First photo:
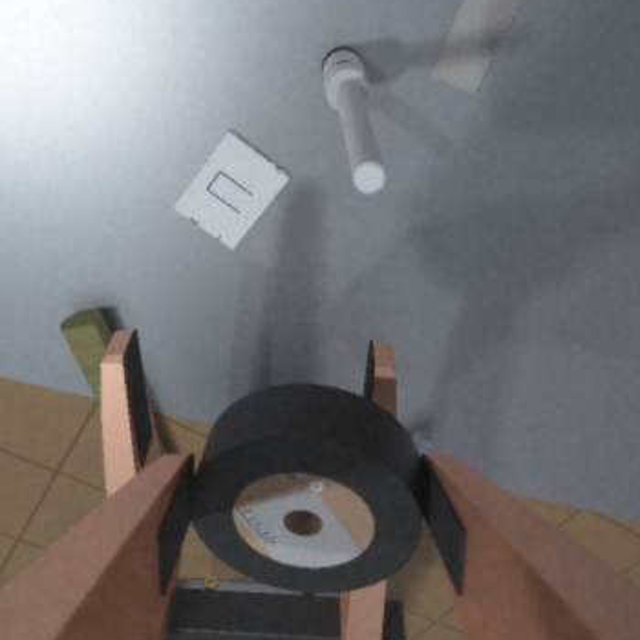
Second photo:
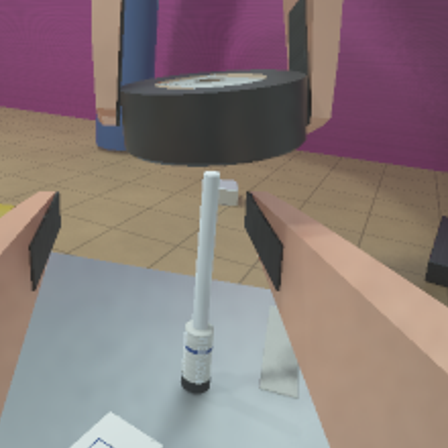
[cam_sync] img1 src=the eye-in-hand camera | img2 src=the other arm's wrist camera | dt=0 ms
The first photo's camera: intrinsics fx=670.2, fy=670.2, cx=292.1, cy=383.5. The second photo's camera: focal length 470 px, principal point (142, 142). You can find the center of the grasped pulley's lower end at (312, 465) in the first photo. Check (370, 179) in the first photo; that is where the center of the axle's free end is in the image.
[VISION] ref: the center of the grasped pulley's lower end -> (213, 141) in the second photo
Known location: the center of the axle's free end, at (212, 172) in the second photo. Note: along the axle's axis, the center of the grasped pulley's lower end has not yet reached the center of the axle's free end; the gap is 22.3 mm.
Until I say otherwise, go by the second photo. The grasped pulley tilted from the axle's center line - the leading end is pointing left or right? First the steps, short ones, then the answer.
Leading end at (213, 141)
10 mm back along its center line: (211, 102)
If it were straight, that would be at (216, 102)
The difference has a component of 5.2 px left
At about 4.06 px/mm, that's 5.2 / 4.06 = 1.3 mm
Its back end leans asin(1.3 / 10) = 7° that way, so its leading end points right
Final answer: right
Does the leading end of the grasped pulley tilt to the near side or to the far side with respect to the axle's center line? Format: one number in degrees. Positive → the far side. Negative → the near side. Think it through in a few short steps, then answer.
If it were straight, the grasped pulley would be seen about 79° from end-on
It's seen about 76° from end-on
Its back end leans 79 - 76 = 3° to the near side, so its leading end points to the far side
Final answer: 3
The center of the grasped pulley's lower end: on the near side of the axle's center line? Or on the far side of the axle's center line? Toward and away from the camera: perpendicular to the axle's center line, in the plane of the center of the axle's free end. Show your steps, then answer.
The second photo: leading end at (213, 141), axle at (212, 172)
The first photo: leading end at (312, 465), axle at (370, 179)
Let g be the gap along the axis, d the offset away from the second photo's camera, and s the offset to the right in the second photo
s ≈ -0.4 mm
In the second photo it looks 7.8 mm out along the axis: 0.97 g + 0.26 d = 7.8
In the first photo it looks 51.9 mm out along the axis: 0.36 g - 0.82 d + 0.45 s = 51.9
Solving: g = 22.4 mm, d = -53.7 mm
Final answer: near side
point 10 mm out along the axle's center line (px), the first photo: (375, 199)
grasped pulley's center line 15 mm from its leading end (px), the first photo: (303, 520)
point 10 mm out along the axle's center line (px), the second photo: (214, 146)
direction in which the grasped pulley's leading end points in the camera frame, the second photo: [0.09, 0.97, 0.23]
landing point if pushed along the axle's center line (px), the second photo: (206, 224)
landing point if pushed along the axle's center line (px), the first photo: (309, 398)
